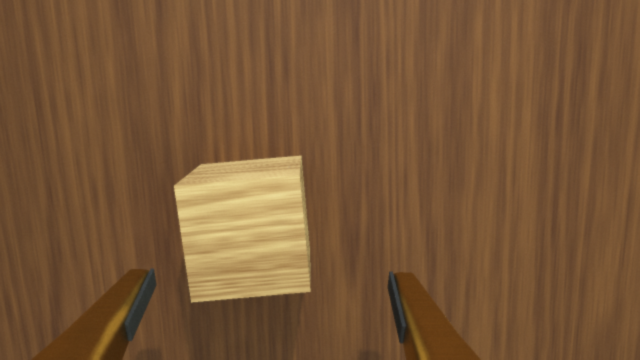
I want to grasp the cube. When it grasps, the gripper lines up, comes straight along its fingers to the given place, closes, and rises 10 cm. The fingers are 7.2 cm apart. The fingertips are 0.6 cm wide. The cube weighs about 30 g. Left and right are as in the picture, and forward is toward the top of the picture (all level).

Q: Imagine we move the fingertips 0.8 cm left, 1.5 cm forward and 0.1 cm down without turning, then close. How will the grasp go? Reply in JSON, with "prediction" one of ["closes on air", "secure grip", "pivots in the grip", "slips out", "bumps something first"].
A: {"prediction": "secure grip"}

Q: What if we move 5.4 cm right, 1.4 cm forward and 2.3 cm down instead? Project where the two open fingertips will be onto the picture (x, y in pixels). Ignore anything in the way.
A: [328, 210] and [531, 213]

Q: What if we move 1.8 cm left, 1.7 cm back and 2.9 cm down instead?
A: [132, 289] and [325, 291]
